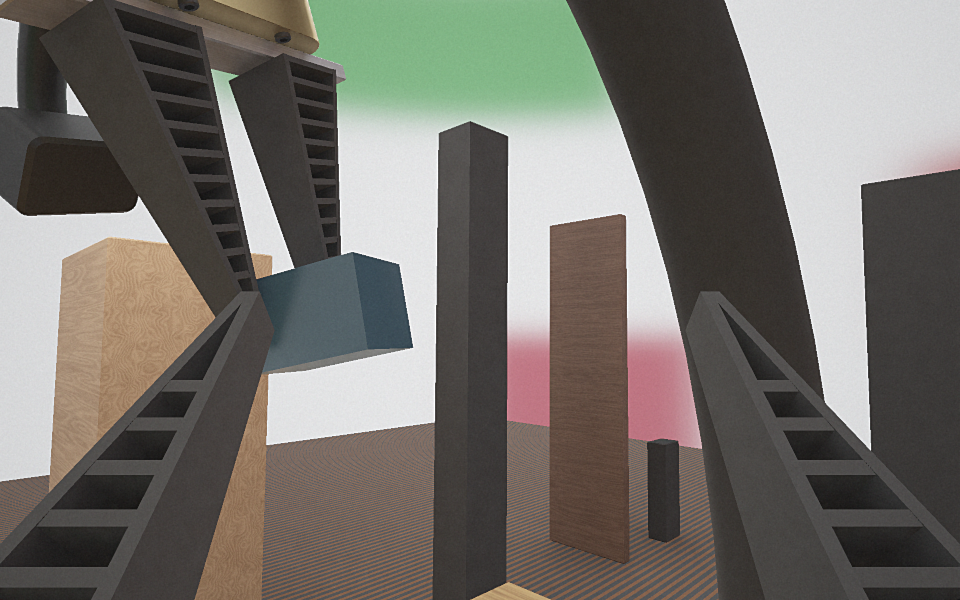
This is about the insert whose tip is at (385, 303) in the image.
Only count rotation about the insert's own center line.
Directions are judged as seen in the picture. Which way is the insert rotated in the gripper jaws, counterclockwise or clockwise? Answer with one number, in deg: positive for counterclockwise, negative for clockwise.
-13
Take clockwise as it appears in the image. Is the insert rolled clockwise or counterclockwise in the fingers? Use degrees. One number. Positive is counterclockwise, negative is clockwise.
-13
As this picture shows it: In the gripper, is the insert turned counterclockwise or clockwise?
Clockwise
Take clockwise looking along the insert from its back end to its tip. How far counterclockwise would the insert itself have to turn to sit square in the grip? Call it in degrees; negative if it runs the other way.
-13
